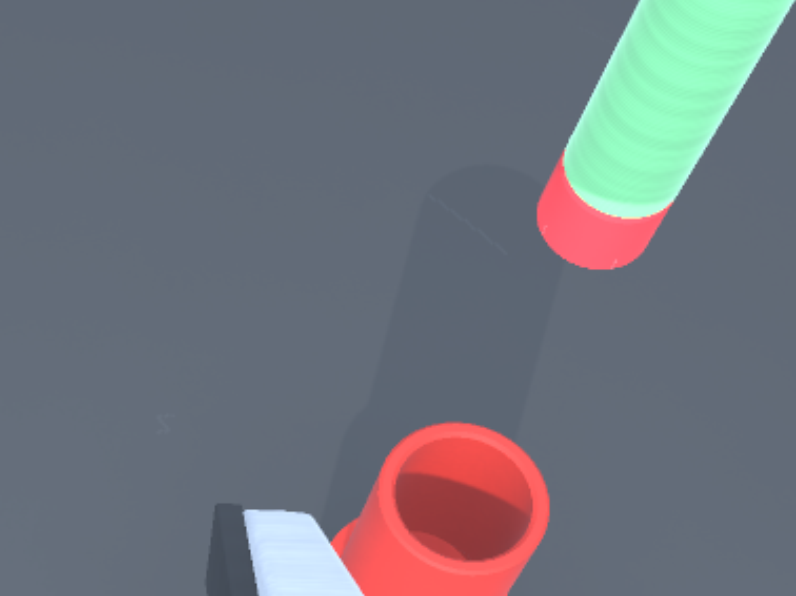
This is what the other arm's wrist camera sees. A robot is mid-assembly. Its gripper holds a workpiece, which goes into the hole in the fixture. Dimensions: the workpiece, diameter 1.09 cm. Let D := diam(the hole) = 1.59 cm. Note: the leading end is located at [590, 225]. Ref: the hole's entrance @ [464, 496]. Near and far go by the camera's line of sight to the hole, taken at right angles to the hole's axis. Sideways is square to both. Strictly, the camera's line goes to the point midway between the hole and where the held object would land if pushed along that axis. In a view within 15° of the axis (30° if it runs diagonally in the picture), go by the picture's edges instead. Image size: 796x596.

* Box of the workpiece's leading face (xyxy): [544, 186, 637, 265]
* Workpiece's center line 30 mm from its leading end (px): [694, 37]
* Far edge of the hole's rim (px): [492, 443]
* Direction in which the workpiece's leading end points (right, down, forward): [-0.01, 0.42, 0.91]
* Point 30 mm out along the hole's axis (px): [534, 367]
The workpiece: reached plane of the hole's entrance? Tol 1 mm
No
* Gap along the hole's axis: 52 mm
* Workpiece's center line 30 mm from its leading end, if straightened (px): [693, 30]
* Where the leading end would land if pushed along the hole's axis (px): [461, 469]
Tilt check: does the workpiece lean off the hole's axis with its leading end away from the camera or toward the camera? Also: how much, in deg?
Away, 1°
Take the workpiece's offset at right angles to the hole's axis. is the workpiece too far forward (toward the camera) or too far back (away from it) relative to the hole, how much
too far back, 3 mm
